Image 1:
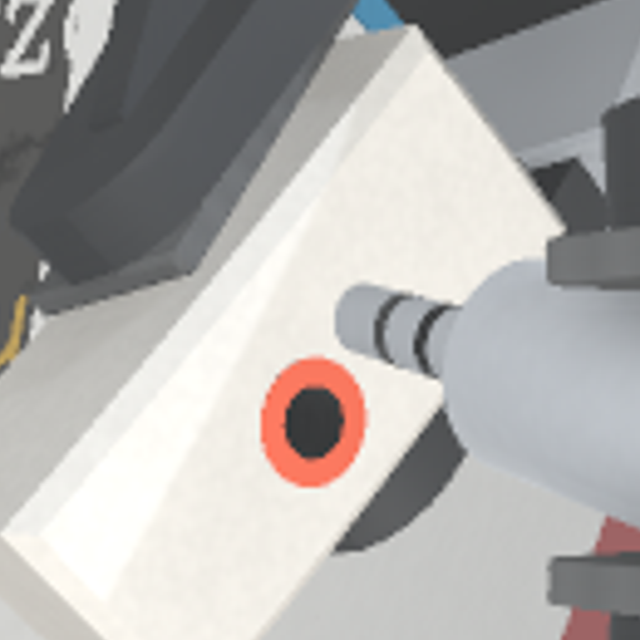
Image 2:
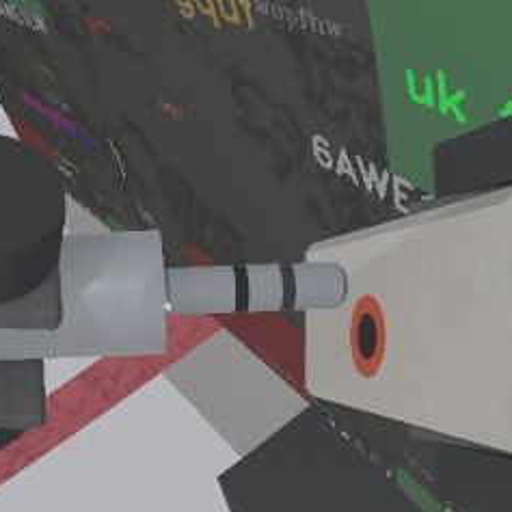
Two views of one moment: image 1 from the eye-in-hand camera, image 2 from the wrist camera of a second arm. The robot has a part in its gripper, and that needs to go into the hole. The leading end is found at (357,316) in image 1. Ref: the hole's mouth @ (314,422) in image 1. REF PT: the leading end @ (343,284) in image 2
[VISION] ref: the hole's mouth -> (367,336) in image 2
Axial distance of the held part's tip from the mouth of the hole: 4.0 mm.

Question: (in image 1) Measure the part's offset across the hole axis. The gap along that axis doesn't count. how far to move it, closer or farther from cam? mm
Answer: farther, 0.7 mm

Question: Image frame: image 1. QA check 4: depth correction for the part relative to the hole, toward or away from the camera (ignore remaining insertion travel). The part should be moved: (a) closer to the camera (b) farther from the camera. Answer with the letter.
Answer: b

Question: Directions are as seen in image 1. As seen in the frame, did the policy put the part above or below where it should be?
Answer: Above

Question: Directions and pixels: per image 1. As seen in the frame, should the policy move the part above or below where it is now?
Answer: Below

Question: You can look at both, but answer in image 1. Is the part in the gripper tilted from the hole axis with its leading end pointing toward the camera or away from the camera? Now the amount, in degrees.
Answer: 2 degrees away

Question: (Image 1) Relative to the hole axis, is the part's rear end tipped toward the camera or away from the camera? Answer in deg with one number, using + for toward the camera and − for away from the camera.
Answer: 2

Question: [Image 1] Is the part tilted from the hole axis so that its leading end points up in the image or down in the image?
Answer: Up

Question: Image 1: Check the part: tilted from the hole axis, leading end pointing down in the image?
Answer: No
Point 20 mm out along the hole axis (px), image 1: (572,465)
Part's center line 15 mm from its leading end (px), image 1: (541,370)
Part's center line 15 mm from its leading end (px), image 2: (148,292)
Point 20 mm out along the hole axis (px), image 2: (129,337)
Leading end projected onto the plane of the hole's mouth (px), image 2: (388,285)
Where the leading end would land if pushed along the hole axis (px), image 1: (313,314)

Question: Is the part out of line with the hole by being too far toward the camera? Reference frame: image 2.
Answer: Yes
